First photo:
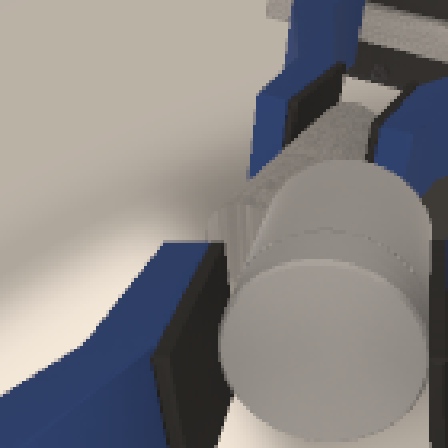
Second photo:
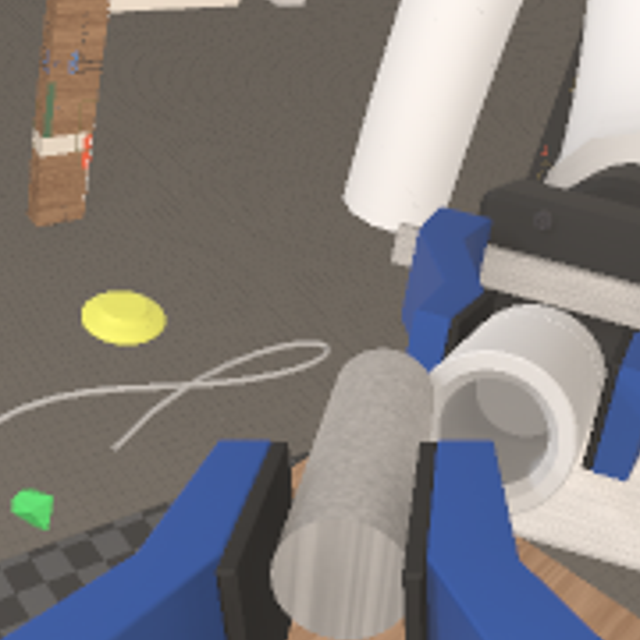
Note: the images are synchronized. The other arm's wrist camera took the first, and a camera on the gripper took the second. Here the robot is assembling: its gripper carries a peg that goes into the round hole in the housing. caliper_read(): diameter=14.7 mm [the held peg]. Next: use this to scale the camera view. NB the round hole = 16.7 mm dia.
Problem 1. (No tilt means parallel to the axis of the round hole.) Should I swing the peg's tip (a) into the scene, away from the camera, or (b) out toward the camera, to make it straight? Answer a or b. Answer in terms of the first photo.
b
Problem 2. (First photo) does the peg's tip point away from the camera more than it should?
yes
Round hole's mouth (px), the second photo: x=490, y=436
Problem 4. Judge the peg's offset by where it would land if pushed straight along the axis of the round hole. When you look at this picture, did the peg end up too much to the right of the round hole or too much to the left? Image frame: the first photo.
left
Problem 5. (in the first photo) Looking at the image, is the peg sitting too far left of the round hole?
Yes
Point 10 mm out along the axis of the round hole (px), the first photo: x=353, y=212
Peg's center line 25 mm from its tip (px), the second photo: x=367, y=470
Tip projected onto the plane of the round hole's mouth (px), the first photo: x=244, y=252
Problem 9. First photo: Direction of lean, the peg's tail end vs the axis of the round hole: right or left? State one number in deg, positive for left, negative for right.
-13
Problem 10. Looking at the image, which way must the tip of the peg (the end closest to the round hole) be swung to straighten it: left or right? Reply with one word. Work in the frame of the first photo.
right
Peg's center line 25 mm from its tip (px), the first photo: x=305, y=185
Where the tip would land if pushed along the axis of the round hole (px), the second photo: x=388, y=392
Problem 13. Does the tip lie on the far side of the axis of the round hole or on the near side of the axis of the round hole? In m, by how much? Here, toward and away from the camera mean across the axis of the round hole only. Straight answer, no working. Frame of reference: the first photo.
0.0079 m to the far side
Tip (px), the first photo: x=246, y=246
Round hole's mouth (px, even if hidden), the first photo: x=348, y=238
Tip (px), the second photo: x=384, y=395
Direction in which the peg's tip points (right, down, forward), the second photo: [0.03, -0.37, 0.93]
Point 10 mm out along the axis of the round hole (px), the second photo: x=474, y=459
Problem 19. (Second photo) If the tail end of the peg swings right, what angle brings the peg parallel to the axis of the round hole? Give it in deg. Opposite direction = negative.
-14
